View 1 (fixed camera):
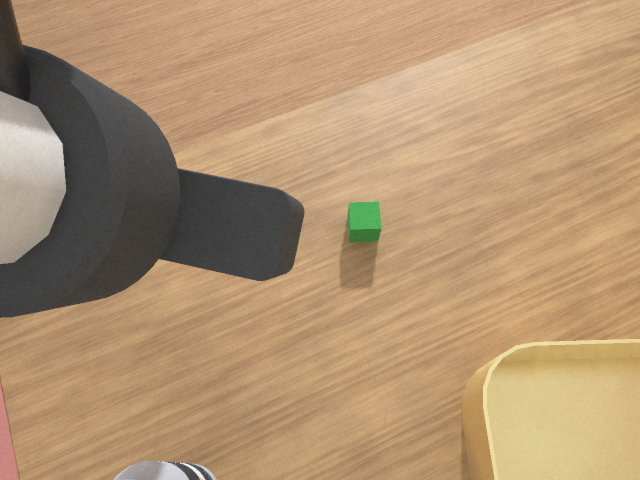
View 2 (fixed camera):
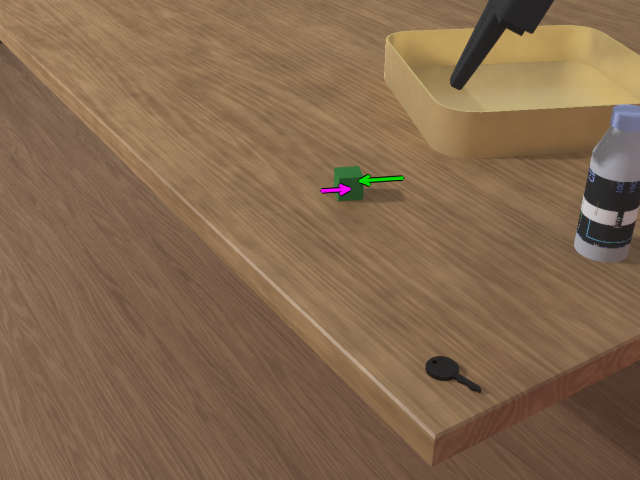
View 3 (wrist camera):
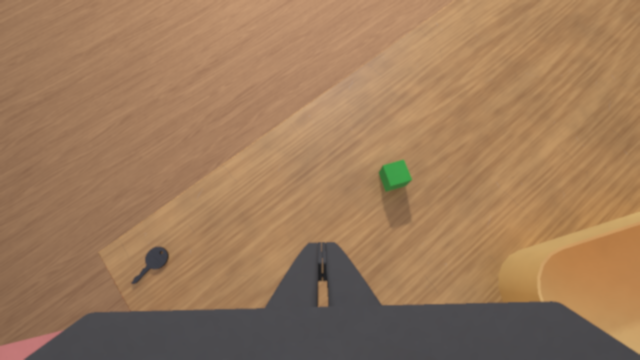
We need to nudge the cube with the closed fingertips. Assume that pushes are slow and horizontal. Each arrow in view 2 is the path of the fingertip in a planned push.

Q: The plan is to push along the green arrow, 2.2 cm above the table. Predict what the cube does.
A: It slides, and turns clockwise by about 15° (seen from above).

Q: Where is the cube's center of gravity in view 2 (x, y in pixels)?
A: [348, 183]
